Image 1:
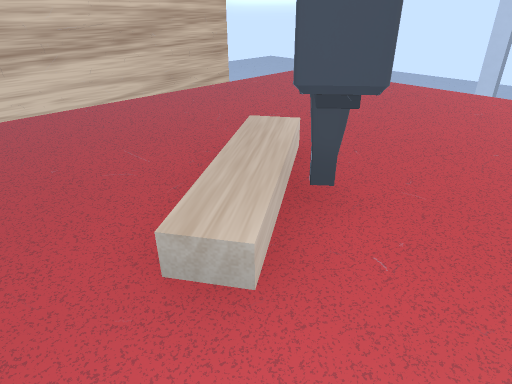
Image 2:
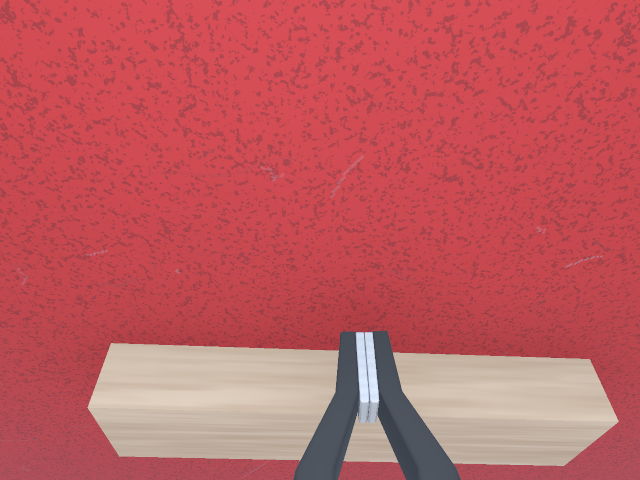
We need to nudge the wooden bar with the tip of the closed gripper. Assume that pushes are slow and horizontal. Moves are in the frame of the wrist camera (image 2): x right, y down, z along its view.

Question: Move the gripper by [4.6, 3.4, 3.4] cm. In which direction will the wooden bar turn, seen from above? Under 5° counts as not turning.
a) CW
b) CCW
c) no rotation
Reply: a
